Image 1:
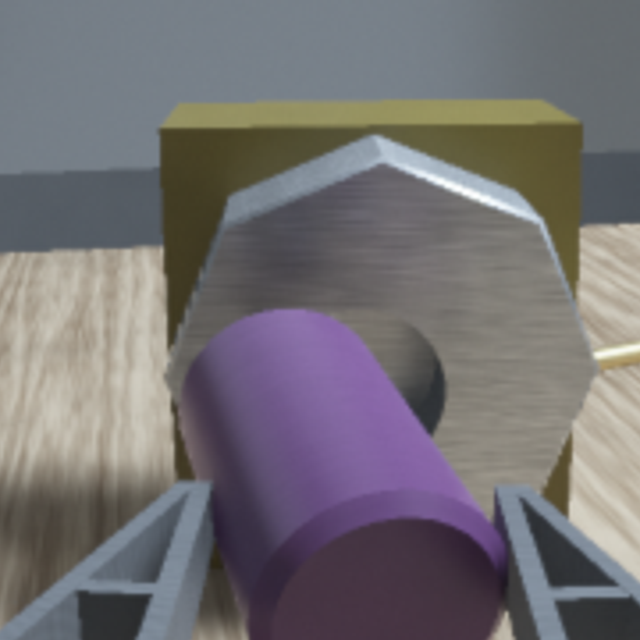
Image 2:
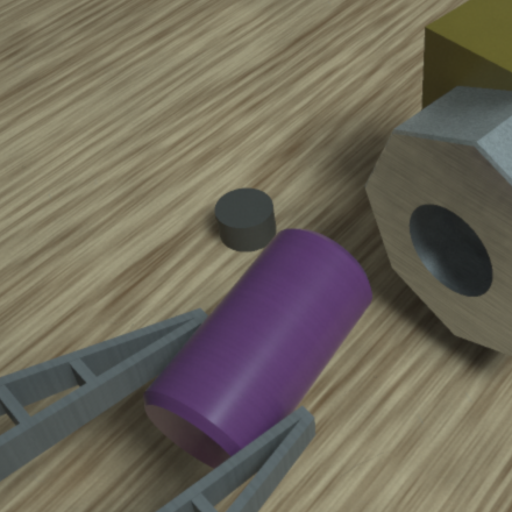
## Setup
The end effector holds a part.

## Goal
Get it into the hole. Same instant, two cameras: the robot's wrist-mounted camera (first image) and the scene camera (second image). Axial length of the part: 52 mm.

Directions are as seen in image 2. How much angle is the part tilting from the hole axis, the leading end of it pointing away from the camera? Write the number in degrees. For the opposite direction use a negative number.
1
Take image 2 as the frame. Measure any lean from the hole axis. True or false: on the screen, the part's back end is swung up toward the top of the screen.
False
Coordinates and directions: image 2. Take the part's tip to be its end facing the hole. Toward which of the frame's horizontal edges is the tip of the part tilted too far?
Toward the top edge
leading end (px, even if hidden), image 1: [278, 398]
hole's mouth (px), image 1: [358, 394]
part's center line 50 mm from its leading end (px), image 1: [382, 607]
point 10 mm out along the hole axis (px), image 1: [361, 415]
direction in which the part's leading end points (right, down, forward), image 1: [-0.30, -0.28, 0.91]
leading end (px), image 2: [326, 265]
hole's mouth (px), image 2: [449, 251]
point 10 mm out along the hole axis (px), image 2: [424, 272]
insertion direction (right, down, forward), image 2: [0.66, -0.56, 0.50]
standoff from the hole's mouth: 32.0 mm
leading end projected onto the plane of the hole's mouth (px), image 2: [415, 198]
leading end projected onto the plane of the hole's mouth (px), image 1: [279, 330]
